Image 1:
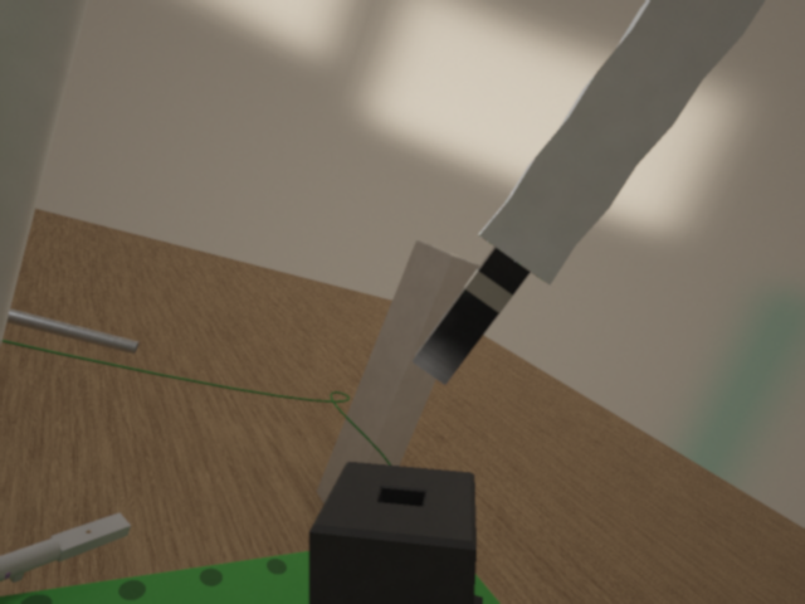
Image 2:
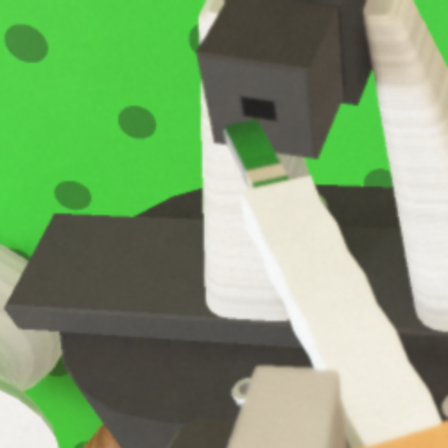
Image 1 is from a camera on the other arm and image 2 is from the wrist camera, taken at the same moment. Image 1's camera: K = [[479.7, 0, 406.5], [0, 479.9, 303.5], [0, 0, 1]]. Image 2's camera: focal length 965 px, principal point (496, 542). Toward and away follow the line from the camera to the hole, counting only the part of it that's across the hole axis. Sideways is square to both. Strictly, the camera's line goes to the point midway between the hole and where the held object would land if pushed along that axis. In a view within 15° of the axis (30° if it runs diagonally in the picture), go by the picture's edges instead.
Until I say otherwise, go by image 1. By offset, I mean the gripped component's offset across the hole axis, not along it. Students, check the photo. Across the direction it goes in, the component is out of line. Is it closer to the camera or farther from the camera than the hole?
Farther

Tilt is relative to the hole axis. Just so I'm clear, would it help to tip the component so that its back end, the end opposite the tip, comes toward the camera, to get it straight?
No

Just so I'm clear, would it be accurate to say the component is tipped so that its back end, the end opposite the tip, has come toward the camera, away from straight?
Yes

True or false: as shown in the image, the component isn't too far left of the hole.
True

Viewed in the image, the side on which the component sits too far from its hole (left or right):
Right

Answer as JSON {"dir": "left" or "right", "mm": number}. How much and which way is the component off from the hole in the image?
{"dir": "right", "mm": 2.0}

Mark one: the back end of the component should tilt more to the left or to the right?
left
